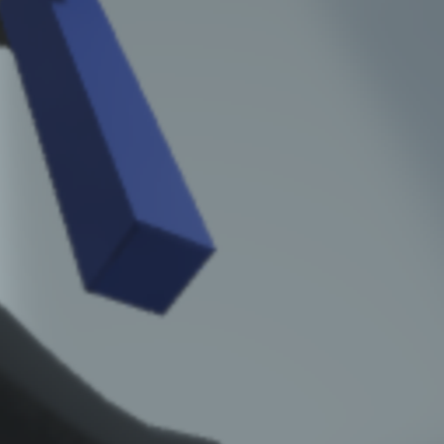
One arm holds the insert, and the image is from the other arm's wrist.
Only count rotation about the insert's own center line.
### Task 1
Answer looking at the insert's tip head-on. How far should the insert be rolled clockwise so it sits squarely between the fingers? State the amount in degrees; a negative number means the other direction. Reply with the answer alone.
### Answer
-20
